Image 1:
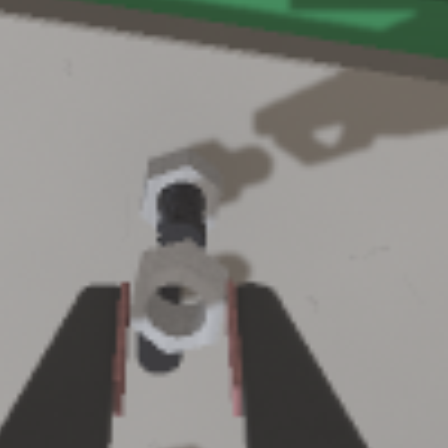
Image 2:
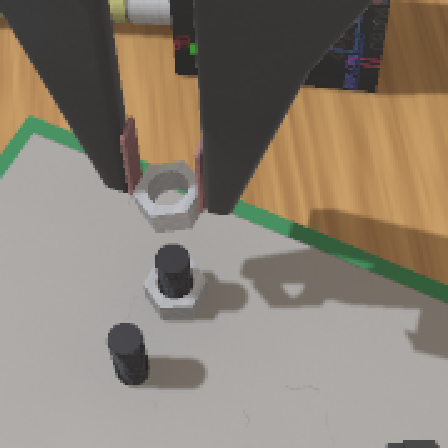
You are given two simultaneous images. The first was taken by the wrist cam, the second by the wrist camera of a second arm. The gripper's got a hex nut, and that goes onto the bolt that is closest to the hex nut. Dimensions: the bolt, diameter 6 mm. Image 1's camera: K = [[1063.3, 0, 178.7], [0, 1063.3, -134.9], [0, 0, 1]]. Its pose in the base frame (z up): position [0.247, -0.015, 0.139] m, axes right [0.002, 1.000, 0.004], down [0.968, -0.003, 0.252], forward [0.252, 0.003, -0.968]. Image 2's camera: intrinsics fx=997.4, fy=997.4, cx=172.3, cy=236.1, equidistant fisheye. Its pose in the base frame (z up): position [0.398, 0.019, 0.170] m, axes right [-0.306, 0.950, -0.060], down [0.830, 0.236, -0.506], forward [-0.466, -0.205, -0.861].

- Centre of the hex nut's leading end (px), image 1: x=181, y=280
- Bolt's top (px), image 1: x=181, y=243
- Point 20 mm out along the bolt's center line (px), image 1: x=182, y=359
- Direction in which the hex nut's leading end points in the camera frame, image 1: [0.12, -0.26, 0.96]
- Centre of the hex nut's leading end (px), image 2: x=173, y=206
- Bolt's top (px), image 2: x=172, y=258
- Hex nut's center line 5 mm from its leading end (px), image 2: x=167, y=188
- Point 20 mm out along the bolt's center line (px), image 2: x=164, y=192
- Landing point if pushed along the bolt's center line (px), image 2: x=177, y=242
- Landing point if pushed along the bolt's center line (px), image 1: x=181, y=220
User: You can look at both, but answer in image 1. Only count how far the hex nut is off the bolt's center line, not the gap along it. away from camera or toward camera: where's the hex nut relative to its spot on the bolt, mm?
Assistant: toward camera, 3.1 mm
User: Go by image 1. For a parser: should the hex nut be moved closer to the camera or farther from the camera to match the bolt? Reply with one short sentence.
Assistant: It should be moved farther from the camera.
